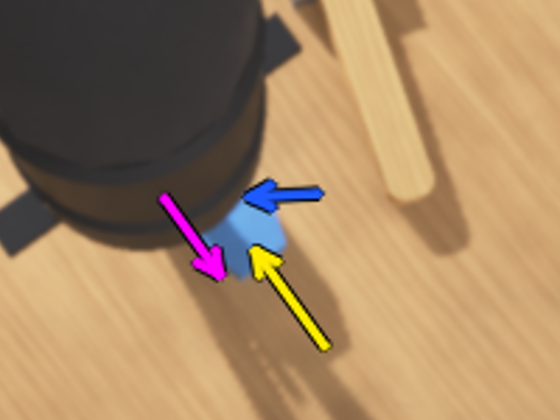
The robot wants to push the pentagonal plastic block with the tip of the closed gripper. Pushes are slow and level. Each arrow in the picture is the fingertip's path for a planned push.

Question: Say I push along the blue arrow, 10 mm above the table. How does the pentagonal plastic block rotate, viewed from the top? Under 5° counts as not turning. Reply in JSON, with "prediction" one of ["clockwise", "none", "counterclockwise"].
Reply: {"prediction": "counterclockwise"}
